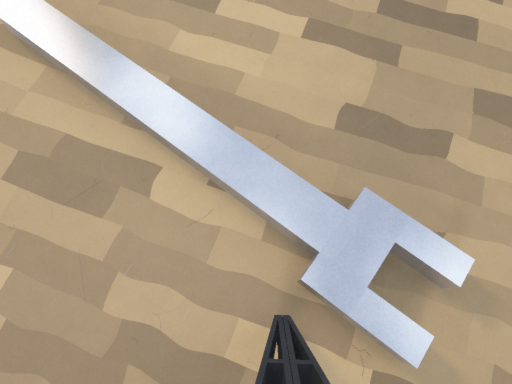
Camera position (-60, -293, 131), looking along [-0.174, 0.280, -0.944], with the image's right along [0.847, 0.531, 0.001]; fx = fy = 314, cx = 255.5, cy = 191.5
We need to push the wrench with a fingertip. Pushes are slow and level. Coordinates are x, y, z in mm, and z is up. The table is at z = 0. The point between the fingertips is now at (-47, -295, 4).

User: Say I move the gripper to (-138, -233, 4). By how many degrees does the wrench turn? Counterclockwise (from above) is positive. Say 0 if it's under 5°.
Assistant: 0
